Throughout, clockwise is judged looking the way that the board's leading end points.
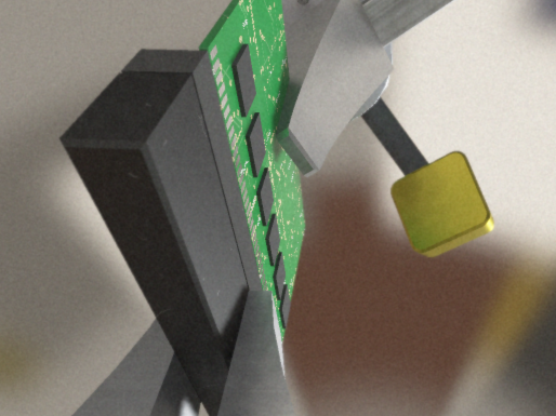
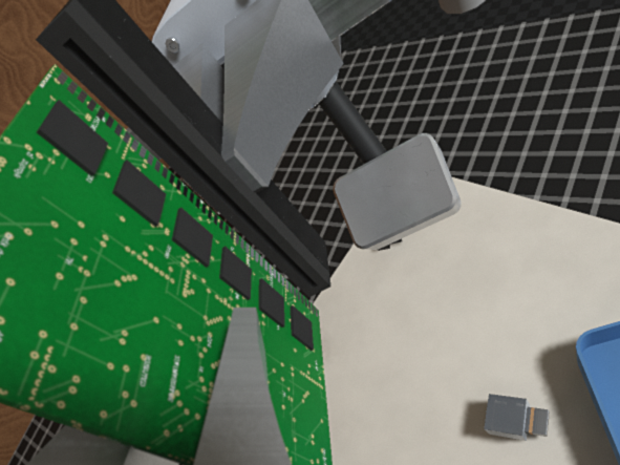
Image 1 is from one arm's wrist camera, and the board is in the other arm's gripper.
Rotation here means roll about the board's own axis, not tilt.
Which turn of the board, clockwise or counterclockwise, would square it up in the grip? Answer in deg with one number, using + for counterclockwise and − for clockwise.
-31
